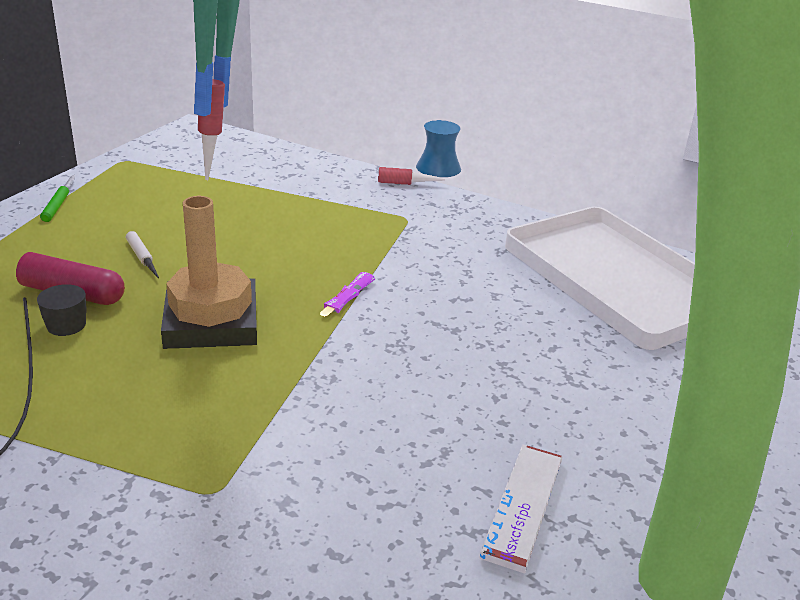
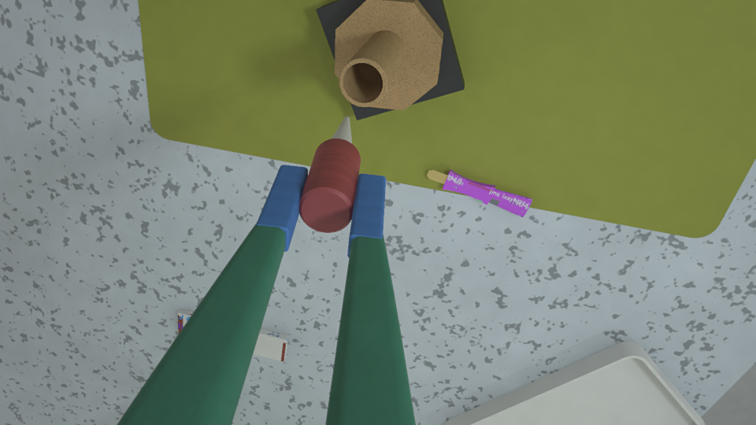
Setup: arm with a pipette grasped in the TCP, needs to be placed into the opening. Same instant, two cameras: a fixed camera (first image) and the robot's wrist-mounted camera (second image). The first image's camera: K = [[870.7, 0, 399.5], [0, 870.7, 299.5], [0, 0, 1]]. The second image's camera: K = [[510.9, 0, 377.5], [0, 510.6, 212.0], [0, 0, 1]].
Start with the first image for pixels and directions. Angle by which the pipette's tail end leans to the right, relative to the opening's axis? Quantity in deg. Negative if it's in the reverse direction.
+7
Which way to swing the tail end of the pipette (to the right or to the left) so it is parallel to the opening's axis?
Left
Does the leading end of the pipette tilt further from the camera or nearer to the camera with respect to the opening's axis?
Nearer
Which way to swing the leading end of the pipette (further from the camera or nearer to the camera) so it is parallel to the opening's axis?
Further
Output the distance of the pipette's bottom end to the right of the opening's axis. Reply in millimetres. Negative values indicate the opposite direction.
+8
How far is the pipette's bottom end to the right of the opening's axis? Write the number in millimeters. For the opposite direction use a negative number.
+8
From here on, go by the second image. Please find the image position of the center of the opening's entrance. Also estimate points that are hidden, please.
[362, 83]
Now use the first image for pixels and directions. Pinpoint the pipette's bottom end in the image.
[206, 179]
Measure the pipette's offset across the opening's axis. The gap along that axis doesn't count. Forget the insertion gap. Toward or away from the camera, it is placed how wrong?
Too much toward the camera
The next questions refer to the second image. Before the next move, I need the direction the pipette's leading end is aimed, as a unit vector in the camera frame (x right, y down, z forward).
[0.04, -0.55, 0.83]
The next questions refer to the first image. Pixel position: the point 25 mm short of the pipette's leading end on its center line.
[208, 146]
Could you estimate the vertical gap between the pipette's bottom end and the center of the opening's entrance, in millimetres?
21
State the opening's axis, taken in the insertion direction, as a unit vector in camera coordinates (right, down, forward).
[-0.06, 0.84, 0.55]
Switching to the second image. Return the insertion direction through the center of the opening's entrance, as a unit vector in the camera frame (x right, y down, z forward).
[0.15, -0.48, 0.86]
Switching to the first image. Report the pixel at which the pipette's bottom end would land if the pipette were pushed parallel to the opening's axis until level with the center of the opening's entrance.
[208, 205]
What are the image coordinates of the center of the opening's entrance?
[197, 202]
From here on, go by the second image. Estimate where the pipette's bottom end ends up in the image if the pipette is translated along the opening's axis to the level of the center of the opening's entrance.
[356, 104]
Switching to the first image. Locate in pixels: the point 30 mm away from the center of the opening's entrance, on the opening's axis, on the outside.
[194, 164]
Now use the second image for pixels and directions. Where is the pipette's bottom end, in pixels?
[346, 119]
